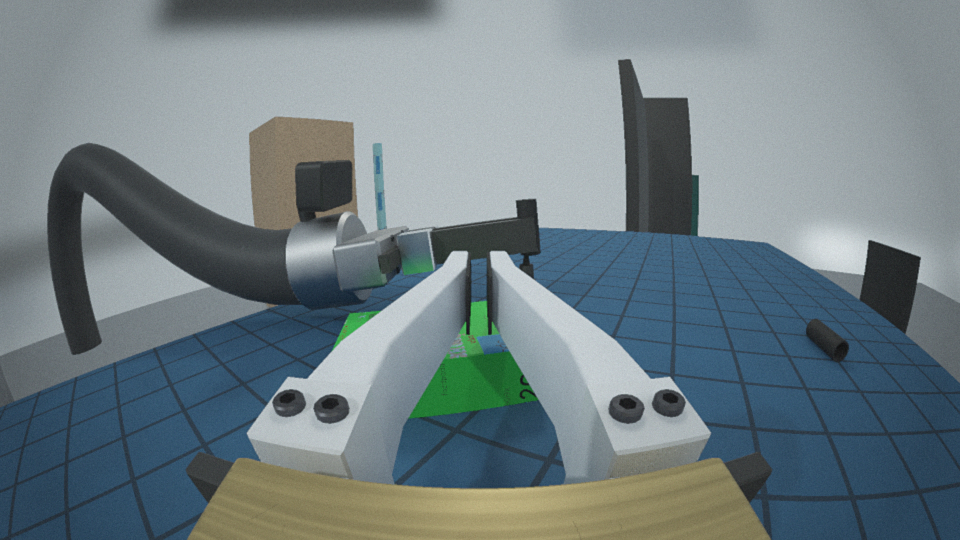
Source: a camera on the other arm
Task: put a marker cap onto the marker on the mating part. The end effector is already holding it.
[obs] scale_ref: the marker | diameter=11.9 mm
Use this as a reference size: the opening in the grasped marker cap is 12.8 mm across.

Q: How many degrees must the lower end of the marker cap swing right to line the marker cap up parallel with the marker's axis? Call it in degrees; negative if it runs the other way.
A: -3.7
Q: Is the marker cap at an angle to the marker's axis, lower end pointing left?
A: No
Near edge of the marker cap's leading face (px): (530, 255)
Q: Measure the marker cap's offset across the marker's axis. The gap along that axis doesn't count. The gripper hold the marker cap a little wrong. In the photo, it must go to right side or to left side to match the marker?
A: Left side
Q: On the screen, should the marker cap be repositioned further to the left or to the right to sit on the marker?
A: It should be repositioned further to the left.
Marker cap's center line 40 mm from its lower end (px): (526, 201)
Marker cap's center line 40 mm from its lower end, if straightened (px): (529, 200)
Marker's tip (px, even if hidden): (526, 254)
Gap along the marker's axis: 0.6 mm
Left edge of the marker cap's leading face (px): (520, 254)
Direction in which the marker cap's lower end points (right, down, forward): [0.11, 0.96, 0.26]
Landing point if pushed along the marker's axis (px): (530, 254)
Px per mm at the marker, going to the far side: 0.2
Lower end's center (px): (530, 253)
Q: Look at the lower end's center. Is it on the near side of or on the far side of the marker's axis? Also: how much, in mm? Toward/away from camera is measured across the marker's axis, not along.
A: Unclear from this view: probably between 12.0 mm to the near side and 6.0 mm to the far side. I'd look again from closer, or from another side.
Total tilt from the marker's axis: 4.0°
